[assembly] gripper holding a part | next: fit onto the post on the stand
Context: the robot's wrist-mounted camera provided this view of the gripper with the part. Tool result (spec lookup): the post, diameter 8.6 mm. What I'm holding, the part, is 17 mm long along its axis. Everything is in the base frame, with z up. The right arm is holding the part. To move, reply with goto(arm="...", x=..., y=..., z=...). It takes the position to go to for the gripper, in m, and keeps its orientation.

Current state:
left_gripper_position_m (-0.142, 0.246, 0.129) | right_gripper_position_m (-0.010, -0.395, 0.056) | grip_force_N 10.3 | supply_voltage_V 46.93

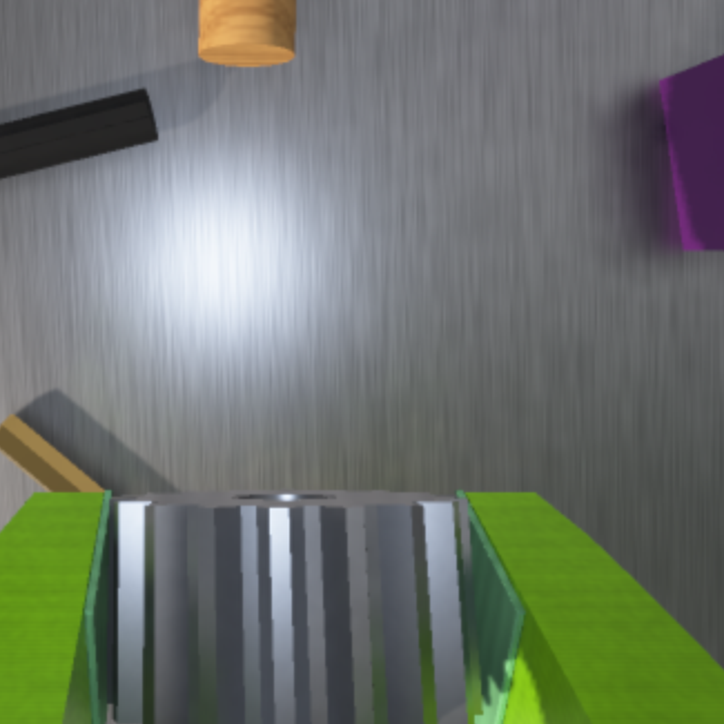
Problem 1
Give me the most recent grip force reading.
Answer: 10.3 N

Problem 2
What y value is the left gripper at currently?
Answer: 0.246

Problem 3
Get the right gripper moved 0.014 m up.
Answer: goto(arm="right", x=-0.010, y=-0.395, z=0.070)
